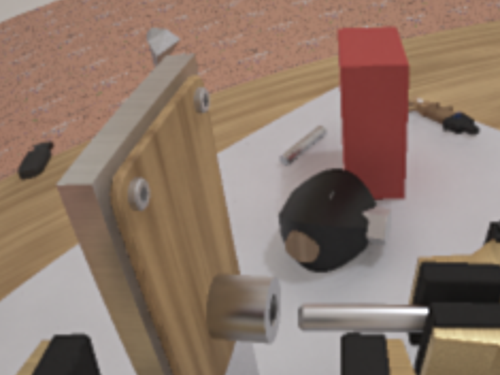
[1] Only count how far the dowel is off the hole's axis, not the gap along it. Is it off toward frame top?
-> No

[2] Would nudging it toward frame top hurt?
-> No

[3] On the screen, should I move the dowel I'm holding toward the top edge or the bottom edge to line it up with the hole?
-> top

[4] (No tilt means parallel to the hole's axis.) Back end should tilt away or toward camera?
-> toward

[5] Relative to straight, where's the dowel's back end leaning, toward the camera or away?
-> It's leaning away from the camera.

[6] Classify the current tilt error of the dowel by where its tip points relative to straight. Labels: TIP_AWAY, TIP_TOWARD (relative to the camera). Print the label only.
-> TIP_TOWARD

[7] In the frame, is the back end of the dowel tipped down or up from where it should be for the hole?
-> up

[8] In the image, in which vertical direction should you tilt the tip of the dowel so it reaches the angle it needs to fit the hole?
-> Up
